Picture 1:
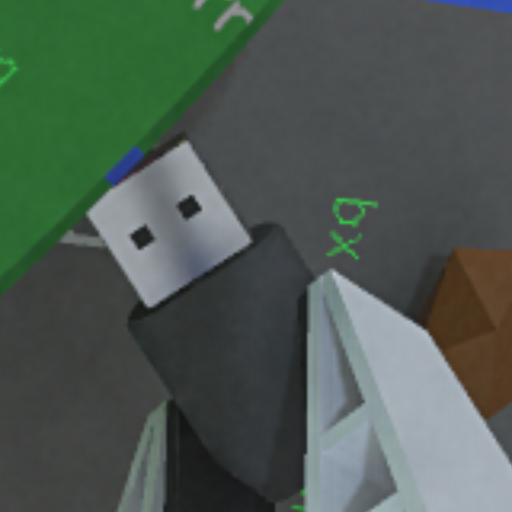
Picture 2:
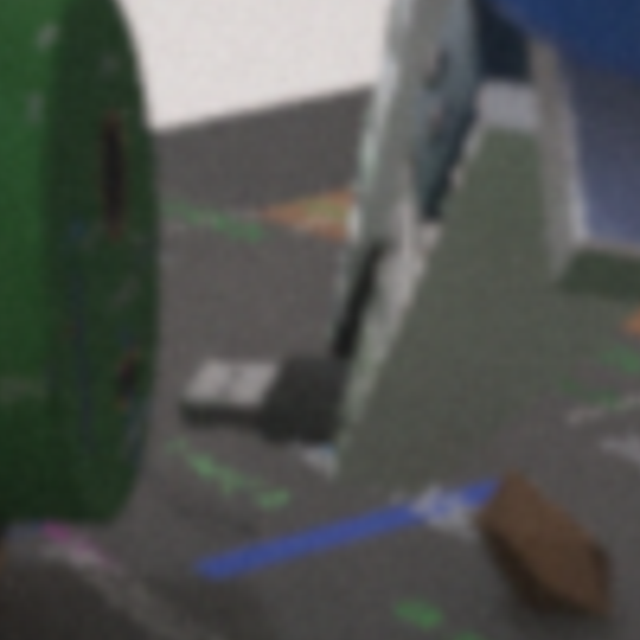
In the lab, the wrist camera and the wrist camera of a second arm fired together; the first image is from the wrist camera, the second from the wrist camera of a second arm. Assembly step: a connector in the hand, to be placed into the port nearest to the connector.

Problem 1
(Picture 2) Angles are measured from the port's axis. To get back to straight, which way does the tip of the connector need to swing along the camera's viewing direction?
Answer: Toward the camera
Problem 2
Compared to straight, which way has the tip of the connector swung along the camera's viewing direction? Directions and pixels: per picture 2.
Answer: Away from the camera
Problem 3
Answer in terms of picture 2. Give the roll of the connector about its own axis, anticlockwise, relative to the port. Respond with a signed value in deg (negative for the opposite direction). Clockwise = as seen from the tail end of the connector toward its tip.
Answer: 8
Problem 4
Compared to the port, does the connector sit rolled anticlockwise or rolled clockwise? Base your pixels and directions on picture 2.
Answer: Anticlockwise
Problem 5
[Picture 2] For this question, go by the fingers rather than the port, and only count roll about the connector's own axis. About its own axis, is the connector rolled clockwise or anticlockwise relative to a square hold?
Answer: Clockwise
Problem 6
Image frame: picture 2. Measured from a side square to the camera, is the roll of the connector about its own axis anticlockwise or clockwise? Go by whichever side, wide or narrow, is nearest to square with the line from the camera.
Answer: Anticlockwise
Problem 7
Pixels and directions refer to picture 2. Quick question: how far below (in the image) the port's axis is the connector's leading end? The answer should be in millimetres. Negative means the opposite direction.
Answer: 3
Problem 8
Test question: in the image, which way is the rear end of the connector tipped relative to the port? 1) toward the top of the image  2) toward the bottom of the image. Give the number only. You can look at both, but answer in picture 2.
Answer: 2
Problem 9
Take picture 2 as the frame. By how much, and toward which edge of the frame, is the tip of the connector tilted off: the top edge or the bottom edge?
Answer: 3° toward the top edge
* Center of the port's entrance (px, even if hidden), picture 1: [67, 98]
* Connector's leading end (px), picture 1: [133, 167]
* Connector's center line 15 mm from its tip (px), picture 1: [217, 296]
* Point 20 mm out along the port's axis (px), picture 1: [211, 252]
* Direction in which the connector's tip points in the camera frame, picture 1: [-0.54, -0.84, -0.04]
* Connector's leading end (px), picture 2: [193, 394]
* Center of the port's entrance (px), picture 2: [127, 377]
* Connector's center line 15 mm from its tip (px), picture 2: [295, 400]
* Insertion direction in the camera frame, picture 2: [-0.97, -0.03, 0.24]
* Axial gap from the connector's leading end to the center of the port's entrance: 9 mm
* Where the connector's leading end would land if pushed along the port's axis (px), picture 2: [129, 394]
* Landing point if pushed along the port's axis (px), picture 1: [66, 95]
